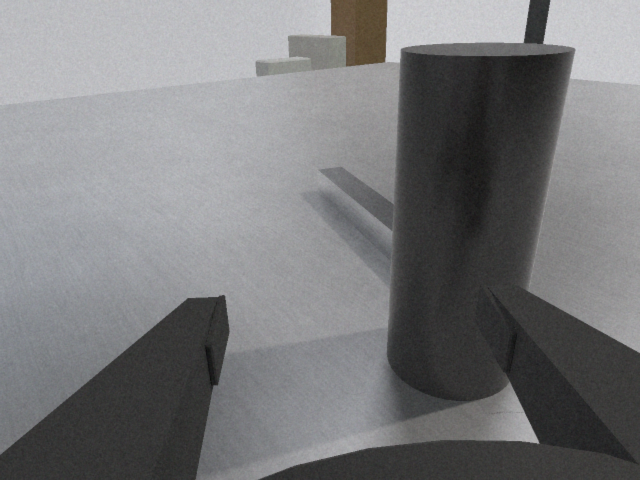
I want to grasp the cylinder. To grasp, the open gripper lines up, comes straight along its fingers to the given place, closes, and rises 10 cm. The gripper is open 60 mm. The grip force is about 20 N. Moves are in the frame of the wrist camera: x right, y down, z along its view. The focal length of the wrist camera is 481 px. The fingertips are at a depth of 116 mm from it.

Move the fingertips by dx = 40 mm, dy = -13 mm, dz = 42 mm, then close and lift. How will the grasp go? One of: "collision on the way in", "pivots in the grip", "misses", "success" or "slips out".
success

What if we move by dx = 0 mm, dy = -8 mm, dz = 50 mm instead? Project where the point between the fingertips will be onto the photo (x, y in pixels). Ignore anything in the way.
(343, 264)

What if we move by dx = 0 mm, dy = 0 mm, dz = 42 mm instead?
(345, 289)

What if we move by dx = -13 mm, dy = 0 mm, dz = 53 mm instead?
(304, 286)

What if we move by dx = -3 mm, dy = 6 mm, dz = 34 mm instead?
(336, 310)
